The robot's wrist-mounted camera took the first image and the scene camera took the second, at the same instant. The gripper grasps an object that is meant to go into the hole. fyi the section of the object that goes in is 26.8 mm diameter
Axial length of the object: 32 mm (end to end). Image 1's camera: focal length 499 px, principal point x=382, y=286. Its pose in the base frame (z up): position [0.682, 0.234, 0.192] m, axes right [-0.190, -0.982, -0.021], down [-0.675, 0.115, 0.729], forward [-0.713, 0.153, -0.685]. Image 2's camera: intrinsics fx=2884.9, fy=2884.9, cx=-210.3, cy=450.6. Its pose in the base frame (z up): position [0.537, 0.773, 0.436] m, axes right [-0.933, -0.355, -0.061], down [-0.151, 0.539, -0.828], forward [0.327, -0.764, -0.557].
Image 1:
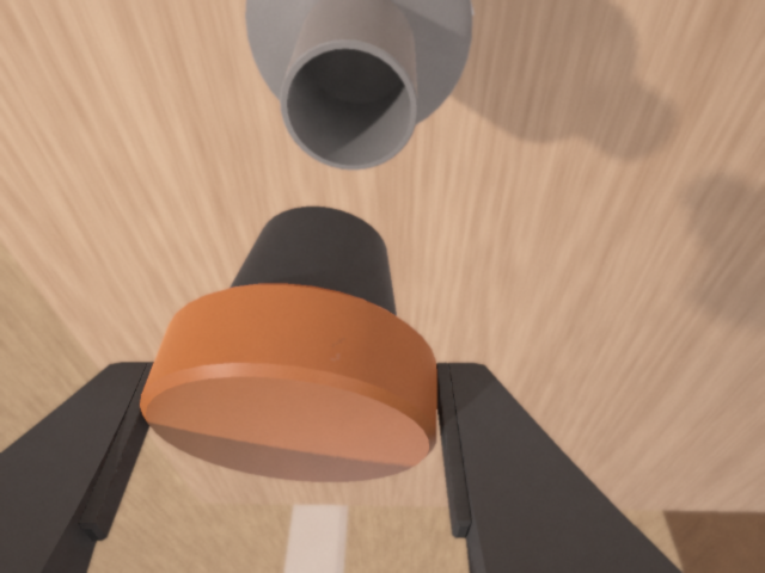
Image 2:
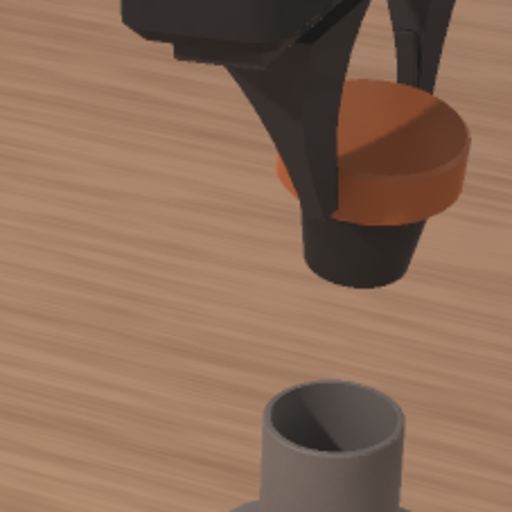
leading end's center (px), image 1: x=323, y=253
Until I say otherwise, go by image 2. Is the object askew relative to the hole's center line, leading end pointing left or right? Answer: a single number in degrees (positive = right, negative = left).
-4.6
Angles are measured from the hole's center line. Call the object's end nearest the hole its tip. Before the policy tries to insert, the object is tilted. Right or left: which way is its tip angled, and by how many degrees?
Left, 4.6 degrees
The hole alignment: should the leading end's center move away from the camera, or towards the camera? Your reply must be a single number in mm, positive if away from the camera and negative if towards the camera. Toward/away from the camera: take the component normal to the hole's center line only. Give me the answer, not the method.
2.9
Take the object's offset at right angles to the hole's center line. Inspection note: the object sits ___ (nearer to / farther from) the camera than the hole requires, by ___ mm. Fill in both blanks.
Nearer to, 2.9 mm
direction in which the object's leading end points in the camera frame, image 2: [0.00, 0.78, 0.63]
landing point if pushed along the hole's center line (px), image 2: x=346, y=425
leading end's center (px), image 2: x=356, y=258
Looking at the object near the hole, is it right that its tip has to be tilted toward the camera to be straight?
Yes
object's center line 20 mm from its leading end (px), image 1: x=305, y=358
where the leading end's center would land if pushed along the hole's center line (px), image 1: x=342, y=127
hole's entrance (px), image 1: x=349, y=112
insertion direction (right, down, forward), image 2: [0.06, 0.83, 0.56]
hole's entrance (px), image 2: x=333, y=416
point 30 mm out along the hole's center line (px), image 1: x=337, y=194
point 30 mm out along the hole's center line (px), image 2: x=340, y=297
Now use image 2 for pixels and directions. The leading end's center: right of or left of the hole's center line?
right
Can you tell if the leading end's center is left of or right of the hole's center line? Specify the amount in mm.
2.8 mm right
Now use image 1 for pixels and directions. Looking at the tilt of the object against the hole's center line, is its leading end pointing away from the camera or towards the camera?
towards
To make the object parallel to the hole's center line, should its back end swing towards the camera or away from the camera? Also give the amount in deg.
6.1° towards
